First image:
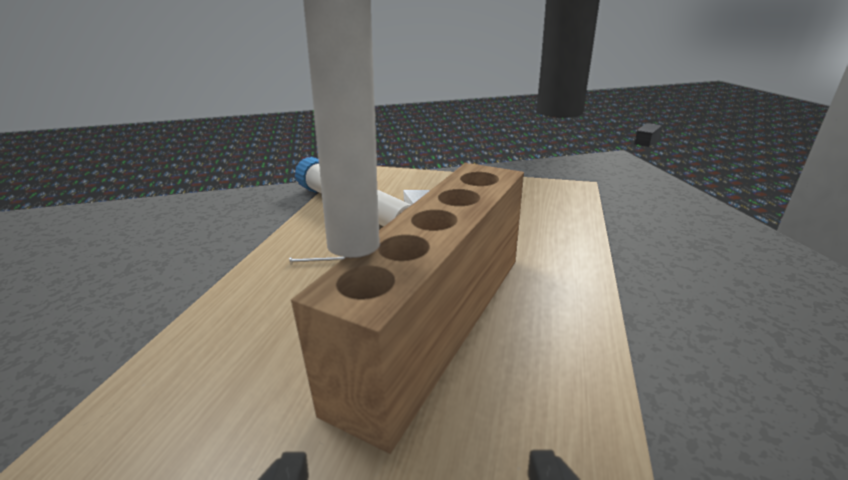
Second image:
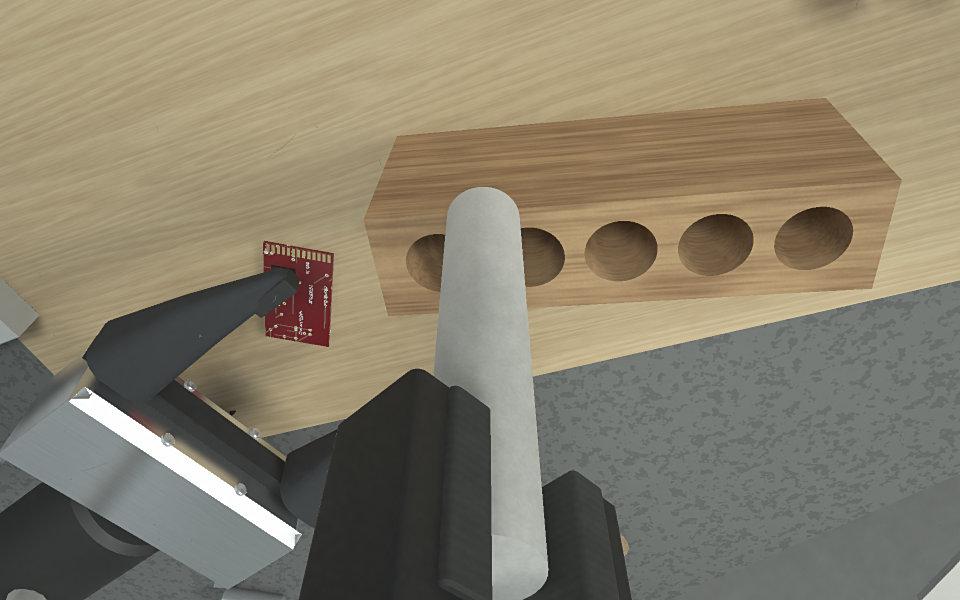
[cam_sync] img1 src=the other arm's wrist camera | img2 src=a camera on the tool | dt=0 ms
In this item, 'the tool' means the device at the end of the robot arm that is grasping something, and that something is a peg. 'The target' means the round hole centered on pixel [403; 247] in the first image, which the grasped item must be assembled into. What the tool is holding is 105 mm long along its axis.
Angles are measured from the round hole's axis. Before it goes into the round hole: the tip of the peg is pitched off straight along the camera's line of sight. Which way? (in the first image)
Toward the lens
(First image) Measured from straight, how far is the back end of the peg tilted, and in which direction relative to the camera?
2.5°, away from the camera
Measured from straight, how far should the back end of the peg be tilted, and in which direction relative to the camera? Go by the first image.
2.5°, toward the camera
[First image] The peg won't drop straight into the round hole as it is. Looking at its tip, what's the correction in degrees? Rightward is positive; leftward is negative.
+2.5°
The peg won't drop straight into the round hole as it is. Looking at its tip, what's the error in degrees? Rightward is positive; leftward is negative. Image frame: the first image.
-2.5°
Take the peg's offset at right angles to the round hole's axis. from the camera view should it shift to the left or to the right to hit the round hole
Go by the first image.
to the right
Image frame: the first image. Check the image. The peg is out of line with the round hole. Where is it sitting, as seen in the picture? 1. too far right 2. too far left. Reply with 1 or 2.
2
